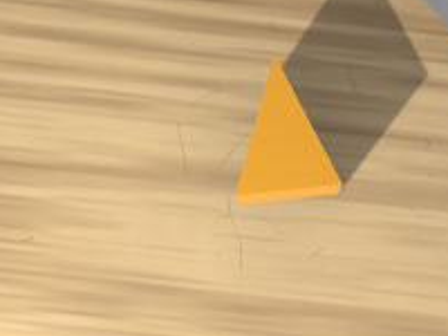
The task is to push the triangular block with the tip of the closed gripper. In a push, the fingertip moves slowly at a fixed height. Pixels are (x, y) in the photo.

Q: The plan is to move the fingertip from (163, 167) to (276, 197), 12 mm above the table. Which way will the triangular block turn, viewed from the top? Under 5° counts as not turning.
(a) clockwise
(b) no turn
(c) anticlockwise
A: c
